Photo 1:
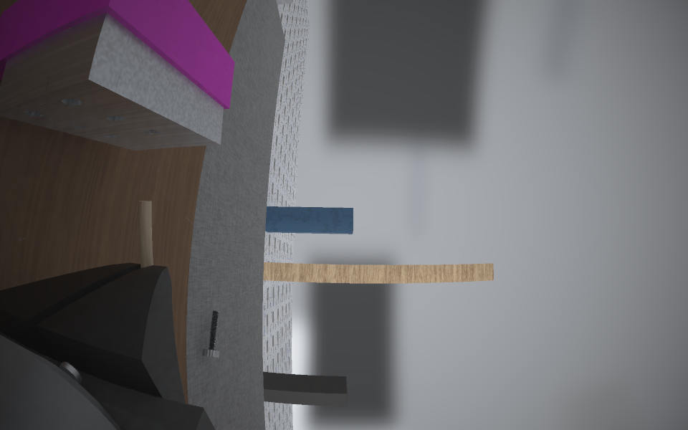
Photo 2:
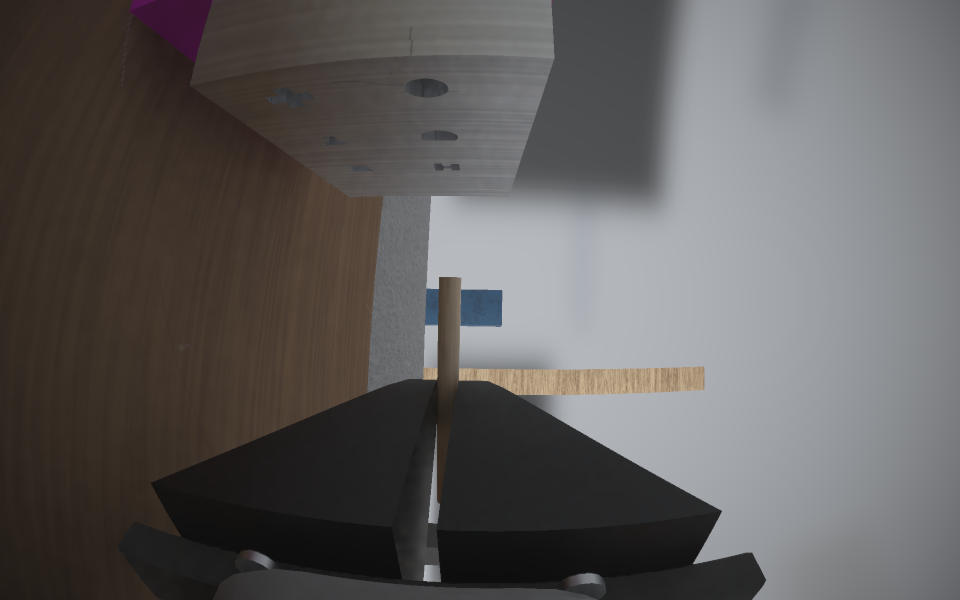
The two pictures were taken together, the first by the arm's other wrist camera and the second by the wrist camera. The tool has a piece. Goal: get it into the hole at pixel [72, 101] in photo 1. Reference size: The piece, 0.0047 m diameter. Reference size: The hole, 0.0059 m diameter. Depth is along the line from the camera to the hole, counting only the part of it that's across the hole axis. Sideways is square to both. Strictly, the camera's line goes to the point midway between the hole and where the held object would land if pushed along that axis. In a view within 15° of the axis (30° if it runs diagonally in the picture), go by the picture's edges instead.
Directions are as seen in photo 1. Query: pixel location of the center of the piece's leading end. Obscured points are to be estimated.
x=145, y=200

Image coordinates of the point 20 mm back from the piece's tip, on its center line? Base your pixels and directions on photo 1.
x=146, y=259

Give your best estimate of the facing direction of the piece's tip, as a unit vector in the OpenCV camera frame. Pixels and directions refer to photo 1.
[0.03, -1.00, -0.04]

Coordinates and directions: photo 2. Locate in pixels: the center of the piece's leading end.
x=450, y=277

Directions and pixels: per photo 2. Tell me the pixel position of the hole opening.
x=426, y=88

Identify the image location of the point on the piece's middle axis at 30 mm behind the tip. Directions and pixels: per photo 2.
x=447, y=416

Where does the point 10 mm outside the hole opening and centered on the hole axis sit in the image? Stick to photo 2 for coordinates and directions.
x=422, y=157

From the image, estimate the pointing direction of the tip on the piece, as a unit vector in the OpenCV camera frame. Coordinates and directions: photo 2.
[0.03, -1.00, -0.04]

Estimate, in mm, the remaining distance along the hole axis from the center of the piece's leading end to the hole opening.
24.4 mm

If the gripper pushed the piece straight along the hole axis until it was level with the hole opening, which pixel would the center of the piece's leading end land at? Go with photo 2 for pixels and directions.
x=453, y=163

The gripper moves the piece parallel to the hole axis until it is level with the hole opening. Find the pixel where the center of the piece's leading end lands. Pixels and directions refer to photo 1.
x=149, y=129

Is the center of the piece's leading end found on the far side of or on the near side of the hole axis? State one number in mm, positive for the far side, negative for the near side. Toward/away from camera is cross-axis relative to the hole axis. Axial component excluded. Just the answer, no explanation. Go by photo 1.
25.5

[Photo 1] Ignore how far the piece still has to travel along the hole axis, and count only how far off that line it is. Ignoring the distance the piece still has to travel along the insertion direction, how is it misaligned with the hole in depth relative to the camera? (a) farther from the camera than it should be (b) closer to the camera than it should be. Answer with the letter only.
a

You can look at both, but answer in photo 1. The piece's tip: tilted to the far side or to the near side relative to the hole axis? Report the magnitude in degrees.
Near side, 1 deg

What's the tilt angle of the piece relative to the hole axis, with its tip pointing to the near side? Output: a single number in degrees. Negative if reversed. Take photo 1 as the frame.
1

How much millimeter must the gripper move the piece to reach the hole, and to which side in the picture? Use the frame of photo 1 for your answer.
26.0 mm to the left

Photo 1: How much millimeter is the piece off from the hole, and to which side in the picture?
26.0 mm to the right
